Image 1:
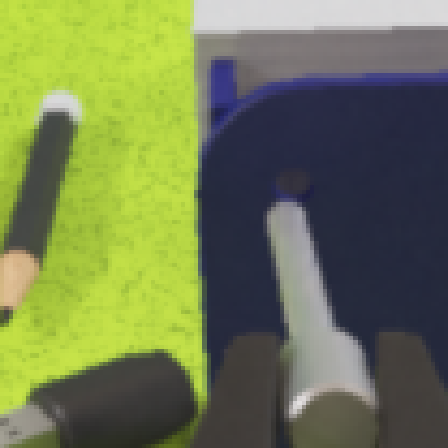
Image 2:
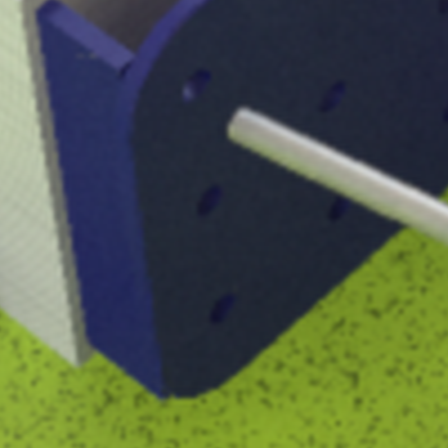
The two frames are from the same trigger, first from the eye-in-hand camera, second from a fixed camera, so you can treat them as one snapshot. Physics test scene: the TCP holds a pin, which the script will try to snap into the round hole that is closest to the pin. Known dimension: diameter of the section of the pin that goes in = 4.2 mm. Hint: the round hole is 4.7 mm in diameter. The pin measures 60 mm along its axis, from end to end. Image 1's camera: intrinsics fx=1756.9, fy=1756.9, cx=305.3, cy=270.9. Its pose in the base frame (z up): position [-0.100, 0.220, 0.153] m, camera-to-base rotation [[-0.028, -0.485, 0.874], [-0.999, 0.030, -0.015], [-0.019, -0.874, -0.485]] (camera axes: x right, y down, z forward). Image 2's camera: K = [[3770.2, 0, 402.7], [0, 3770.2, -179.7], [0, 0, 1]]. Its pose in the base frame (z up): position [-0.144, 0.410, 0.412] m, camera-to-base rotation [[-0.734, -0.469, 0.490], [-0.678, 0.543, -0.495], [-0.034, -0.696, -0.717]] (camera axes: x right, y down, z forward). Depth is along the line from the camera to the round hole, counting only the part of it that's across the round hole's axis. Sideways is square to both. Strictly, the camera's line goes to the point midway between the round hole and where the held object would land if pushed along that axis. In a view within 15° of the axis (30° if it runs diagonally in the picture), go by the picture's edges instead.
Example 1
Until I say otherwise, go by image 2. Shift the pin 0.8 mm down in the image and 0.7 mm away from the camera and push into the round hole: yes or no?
No. That move goes the wrong way. Tilt the pin's back end 8° down in the image and 8° away from the camera, pivoting on its tip. Move the pin 0.8 mm up in the image and 0.7 mm away from the camera. Then push it straight in.
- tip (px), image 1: (286, 219)
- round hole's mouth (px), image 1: (294, 187)
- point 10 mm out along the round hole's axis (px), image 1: (295, 226)
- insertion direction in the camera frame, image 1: [-0.03, -0.48, 0.87]
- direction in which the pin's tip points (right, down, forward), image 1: [-0.08, -0.31, 0.95]
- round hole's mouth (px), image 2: (196, 85)
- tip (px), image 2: (241, 124)
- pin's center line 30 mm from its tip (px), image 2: (428, 215)
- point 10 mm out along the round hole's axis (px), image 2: (255, 126)
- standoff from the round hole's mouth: 8.6 mm
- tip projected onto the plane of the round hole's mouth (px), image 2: (190, 88)
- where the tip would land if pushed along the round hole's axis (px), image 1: (284, 185)
